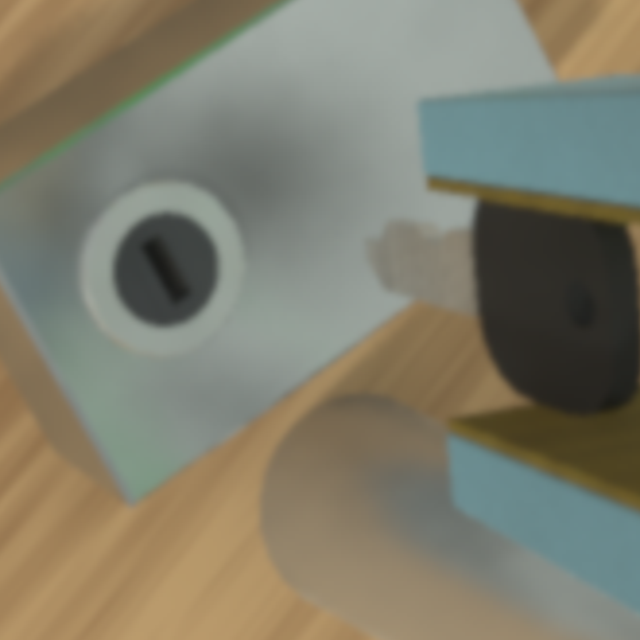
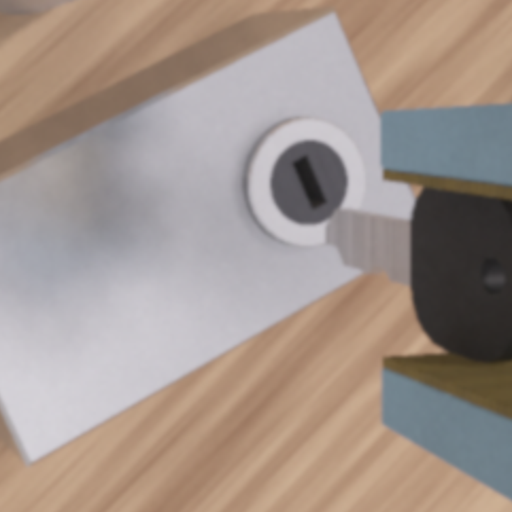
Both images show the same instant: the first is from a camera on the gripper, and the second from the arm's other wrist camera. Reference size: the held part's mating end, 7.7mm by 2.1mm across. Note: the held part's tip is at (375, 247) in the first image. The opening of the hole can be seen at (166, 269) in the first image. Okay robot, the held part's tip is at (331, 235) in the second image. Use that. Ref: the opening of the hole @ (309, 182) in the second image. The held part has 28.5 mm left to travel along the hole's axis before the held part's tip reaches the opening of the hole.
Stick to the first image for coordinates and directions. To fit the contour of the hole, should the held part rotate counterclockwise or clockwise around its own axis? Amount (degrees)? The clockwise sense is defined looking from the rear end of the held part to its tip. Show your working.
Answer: Across its tip, its midline runs from (374, 236) to (376, 258)
Matched to the hole, that would run from (370, 238) to (380, 257)
So it's rolled about 25° clockwise
Answer: counterclockwise, 25°
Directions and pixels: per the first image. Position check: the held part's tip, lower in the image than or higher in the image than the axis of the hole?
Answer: higher
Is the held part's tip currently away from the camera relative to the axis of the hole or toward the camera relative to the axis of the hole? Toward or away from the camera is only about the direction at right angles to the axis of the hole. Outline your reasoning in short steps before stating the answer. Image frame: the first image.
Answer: The first image: tip at (375, 247), hole at (166, 269)
The second image: tip at (331, 235), hole at (309, 182)
Let g be the gap along the axis, d the offset away from the first image's camera, and s the offset downward in the first image
s ≈ -8.7 mm
In the first image it looks 19.7 mm out along the axis: 0.4 g + 0.91 d + 0.05 s = 19.7
In the second image it looks 4.0 mm out along the axis: 0.48 g - 0.86 d + 0.19 s = 4.0
Solving: g = 28.8 mm, d = 9.5 mm
Answer: away
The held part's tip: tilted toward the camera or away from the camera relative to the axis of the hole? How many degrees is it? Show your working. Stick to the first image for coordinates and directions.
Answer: Tip at (375, 247)
30 mm back along its center line: (548, 290)
If it were straight, that would be at (550, 289)
The difference has a component of 1.1 px toward the camera
At about 10.06 px/mm, that's 1.1 / 10.06 = 0.1 mm
Its rear end leans asin(0.1 / 30) = 0° that way
Answer: 0°
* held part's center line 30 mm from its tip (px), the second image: (467, 266)
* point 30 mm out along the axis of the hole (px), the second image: (416, 200)
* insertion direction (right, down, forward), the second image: [-0.26, 0.01, 0.96]
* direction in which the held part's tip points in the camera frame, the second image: [-0.27, 0.01, 0.96]
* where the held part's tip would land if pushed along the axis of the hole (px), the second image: (239, 212)
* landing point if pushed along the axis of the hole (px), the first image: (255, 219)
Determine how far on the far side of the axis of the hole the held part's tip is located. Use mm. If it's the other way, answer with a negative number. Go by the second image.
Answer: -10.8
